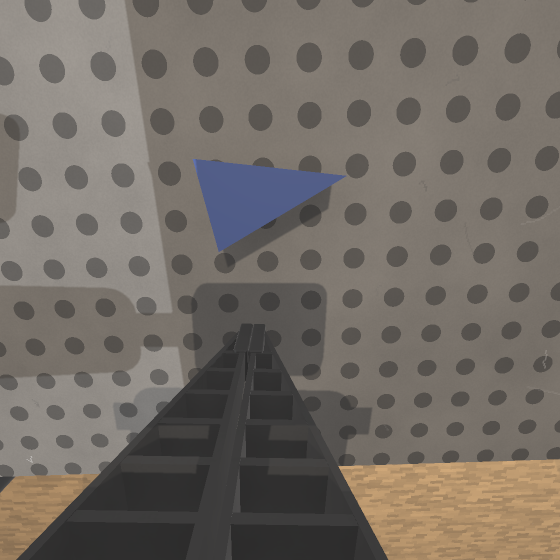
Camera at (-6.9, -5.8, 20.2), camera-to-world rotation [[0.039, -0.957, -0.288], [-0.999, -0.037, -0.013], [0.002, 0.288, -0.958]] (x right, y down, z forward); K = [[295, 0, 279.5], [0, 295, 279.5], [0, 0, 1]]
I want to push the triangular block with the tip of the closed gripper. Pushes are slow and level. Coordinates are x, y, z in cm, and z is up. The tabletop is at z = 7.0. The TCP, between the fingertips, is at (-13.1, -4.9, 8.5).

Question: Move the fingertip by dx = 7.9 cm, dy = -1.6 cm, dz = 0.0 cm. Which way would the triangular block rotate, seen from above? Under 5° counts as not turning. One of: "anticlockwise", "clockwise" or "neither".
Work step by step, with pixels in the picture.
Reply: The push goes from (253, 337) to (300, 141).
In the picture, it goes mostly up.
The center of mass is at (255, 196).
The push's line passes right of the center of mass.
Pushing up, right of the center of mass, turns it counterclockwise.
Answer: anticlockwise
